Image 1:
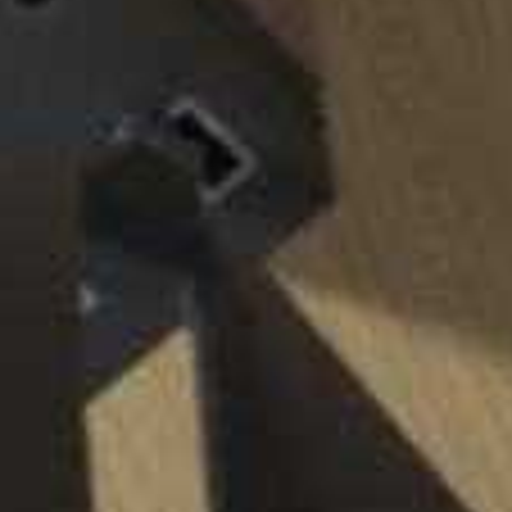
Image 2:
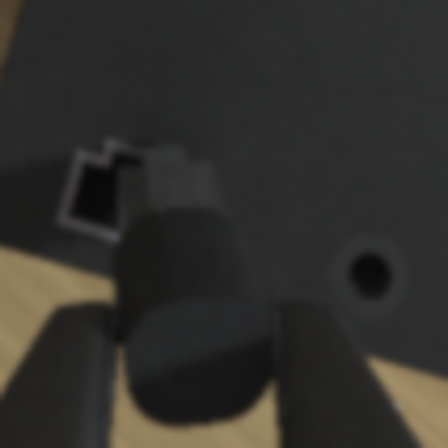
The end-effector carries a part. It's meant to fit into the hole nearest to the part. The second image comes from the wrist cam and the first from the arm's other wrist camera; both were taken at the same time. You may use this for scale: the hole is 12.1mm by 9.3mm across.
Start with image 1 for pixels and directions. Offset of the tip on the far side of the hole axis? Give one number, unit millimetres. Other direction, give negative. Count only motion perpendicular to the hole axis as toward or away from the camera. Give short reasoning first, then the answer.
Image 1: tip at (158, 147), hole at (199, 150)
Image 2: tip at (164, 191), hole at (120, 201)
Let g be the gap along the axis, d the offset away from image 1's camera, and s the offset to the right in image 1
s ≈ -5.8 mm
In image 1 it looks 0.0 mm out along the axis: 0.41 g + 0.91 d + 0.04 s = 0.0
In image 2 it looks -1.3 mm out along the axis: 0.42 g - 0.8 d + 0.43 s = -1.3
Solving: g = 1.8 mm, d = -0.6 mm
Answer: -0.6

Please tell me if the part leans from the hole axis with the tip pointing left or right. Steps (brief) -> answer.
Tip at (158, 147)
30 mm back along its center line: (125, 239)
If it were straight, that would be at (145, 256)
The difference has a component of 20.7 px left
At about 8.68 px/mm, that's 20.7 / 8.68 = 2.4 mm
Its tail end leans asin(2.4 / 30) = 5° that way, so its tip points right
Answer: Right

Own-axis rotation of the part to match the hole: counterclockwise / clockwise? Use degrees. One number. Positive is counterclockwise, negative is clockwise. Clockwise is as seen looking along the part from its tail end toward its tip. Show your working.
Across its tip, its midline runs from (123, 126) to (194, 168)
Matched to the hole, that would run from (130, 118) to (187, 177)
So it's rolled about 17° counterclockwise
Answer: -17

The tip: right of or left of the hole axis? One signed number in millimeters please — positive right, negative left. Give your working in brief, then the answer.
Tip at (158, 147), hole at (199, 150)
Gap along the axis ≈ 1.7 mm
Pushed straight in, it lands at (159, 142)
Its miss has a component of 41.0 px left
Scale that way ≈ 7.07 px/mm
Offset = 41.0 / 7.07 = 5.8 mm
Answer: -5.8

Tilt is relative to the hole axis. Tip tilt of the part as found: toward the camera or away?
As found, the tip is tilted 4° away from the camera.

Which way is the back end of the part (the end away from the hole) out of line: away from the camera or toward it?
Toward it
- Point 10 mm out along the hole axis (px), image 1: (198, 181)
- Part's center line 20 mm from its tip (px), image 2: (184, 285)
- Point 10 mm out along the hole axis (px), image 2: (118, 244)
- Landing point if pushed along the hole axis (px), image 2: (163, 184)

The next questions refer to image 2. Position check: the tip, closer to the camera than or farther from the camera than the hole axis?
Closer

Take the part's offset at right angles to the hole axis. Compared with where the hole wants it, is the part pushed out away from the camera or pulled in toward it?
Pulled in
